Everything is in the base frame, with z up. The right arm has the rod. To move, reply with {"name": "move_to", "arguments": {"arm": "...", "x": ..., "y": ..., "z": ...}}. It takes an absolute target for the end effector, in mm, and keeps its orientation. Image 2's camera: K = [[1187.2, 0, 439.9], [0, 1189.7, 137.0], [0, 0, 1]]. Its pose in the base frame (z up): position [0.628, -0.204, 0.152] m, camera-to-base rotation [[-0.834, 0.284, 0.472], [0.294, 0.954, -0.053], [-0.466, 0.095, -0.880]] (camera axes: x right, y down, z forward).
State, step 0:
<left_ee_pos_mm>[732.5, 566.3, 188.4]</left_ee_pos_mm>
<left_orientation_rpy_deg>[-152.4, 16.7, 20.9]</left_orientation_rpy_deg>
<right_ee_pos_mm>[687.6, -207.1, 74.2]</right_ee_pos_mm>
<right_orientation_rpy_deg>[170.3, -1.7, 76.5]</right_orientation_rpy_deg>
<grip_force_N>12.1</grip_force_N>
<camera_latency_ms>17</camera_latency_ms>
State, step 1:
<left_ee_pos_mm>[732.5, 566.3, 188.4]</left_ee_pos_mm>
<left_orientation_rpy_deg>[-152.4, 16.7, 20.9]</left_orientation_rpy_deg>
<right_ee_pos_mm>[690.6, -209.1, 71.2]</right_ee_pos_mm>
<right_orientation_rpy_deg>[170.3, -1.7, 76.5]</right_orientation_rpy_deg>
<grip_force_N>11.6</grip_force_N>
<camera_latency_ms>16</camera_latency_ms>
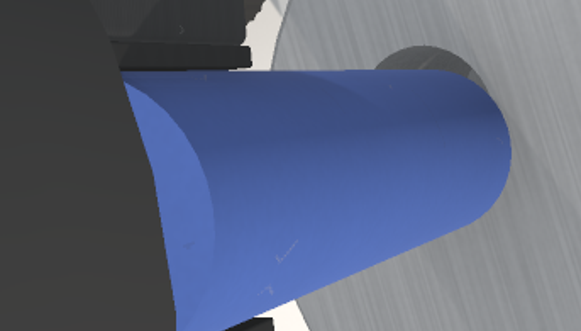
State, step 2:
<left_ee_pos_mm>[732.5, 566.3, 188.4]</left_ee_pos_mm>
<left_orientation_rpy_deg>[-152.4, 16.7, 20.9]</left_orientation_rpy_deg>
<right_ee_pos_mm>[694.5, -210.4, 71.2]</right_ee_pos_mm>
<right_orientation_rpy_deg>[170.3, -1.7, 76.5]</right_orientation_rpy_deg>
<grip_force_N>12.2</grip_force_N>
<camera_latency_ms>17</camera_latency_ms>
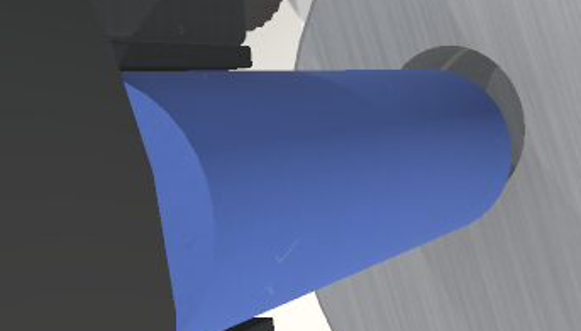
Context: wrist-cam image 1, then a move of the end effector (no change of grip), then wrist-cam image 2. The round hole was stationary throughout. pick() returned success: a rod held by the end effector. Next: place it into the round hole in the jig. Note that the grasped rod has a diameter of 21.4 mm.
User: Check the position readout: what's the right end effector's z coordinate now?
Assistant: 71.2
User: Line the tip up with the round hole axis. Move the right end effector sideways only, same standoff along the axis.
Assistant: {"name": "move_to", "arguments": {"arm": "right", "x": 693.0, "y": -213.0, "z": 71.2}}
